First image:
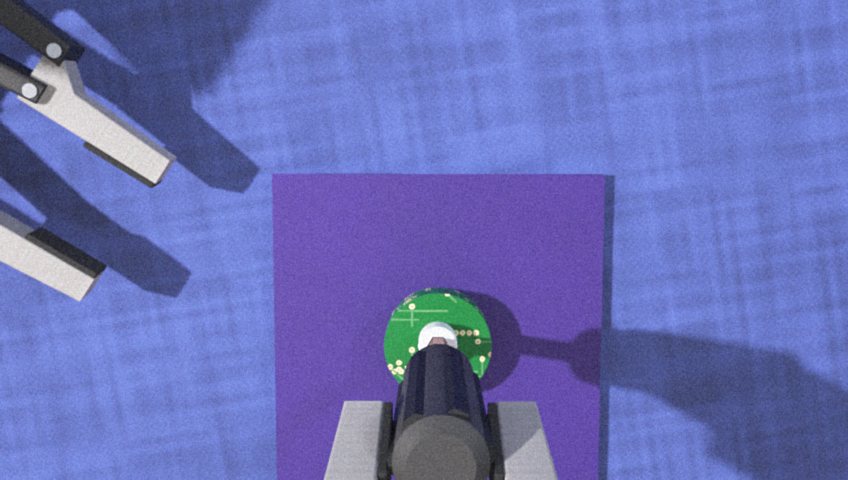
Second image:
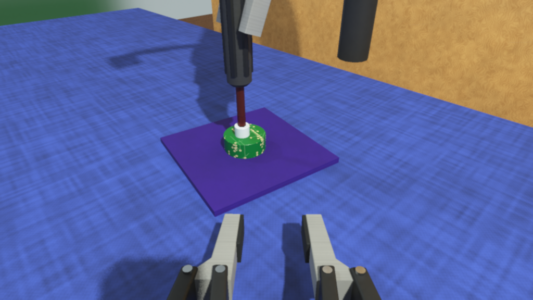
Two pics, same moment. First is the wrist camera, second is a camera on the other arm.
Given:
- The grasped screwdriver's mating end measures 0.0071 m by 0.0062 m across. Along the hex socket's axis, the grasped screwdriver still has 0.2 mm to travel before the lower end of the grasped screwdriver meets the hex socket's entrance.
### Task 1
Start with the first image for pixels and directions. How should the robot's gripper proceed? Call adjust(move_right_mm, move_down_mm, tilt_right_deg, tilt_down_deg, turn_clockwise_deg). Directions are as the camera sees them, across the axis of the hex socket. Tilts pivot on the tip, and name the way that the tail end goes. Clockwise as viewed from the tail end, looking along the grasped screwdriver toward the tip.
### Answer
adjust(-0.1, 0.0, 0, 0, 0)
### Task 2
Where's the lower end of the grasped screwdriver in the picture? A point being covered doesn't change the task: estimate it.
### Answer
(438, 346)
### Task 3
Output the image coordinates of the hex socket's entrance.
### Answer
(437, 346)
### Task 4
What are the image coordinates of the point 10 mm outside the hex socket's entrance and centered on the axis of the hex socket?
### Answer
(438, 353)
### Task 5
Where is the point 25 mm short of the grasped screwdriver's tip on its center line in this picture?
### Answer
(438, 364)
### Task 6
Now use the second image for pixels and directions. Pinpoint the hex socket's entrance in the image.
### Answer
(241, 125)
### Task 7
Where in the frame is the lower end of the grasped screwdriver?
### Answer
(241, 124)
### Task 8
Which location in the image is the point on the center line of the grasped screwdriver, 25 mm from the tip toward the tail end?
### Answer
(240, 98)
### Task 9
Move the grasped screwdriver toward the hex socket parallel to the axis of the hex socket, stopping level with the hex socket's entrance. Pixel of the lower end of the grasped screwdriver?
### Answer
(241, 125)
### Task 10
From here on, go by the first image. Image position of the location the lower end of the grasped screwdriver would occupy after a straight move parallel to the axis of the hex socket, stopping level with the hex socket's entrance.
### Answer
(438, 346)
